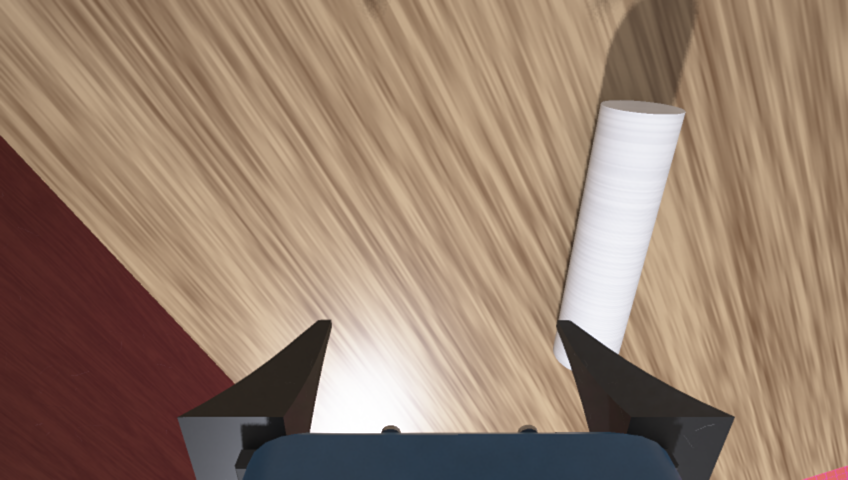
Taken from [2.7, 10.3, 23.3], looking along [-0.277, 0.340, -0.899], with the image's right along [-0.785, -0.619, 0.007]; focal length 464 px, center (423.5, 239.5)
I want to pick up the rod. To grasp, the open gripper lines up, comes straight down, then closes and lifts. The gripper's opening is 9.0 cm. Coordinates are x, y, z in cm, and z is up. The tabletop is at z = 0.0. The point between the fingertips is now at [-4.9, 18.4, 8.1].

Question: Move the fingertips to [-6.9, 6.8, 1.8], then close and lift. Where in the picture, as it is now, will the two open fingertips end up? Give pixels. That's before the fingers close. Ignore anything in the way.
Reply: [535, 93] and [735, 94]

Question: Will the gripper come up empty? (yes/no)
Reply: yes

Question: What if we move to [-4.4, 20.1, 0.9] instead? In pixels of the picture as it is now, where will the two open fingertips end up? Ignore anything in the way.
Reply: [328, 258] and [492, 259]

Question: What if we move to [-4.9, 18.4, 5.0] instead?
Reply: [343, 282] and [538, 283]

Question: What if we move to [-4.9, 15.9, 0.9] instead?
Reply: [382, 209] and [554, 209]

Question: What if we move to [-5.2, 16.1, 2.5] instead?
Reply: [381, 226] and [564, 226]
